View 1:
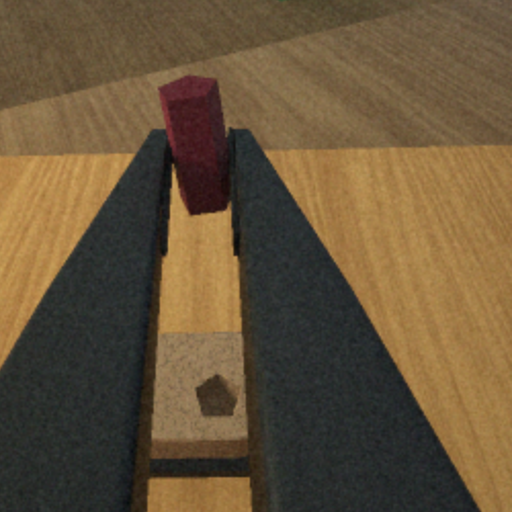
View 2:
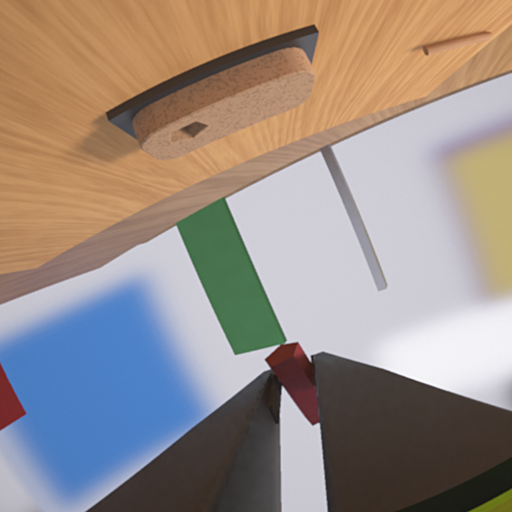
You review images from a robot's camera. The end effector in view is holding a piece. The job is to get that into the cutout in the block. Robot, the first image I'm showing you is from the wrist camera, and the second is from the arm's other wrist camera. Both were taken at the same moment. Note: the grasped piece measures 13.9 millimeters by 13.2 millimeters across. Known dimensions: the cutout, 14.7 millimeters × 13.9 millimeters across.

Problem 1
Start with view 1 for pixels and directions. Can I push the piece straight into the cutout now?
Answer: No. Tilt the piece's rear end 6° right and 7° closer to the camera, pivoting on its tip. Shift the piece 1.1 mm farther from the camera. Then push it straight in.
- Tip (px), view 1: x=207, y=198
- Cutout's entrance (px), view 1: x=218, y=395
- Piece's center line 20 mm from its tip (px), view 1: x=194, y=127
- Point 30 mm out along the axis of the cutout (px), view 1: x=214, y=334
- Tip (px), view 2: x=281, y=353
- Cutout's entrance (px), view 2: x=187, y=132
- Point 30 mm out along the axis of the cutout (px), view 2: x=219, y=210
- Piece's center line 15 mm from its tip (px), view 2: x=301, y=384
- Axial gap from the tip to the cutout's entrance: 83.4 mm
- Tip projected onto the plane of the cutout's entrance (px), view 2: x=186, y=132
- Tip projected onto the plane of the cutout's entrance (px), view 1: x=219, y=399
